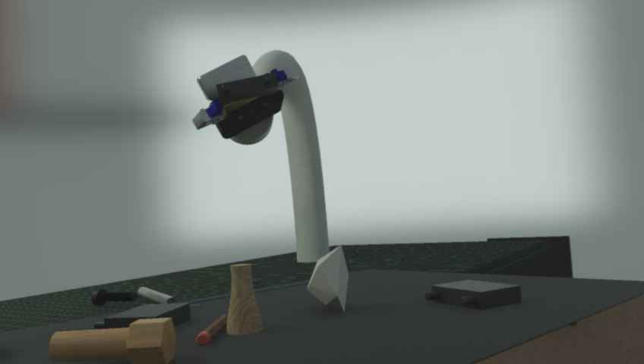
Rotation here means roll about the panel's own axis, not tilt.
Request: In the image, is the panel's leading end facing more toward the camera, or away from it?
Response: Toward

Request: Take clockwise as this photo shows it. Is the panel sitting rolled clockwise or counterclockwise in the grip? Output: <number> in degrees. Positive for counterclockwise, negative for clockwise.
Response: -16

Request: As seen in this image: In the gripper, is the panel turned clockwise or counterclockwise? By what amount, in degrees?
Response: Clockwise, 16°
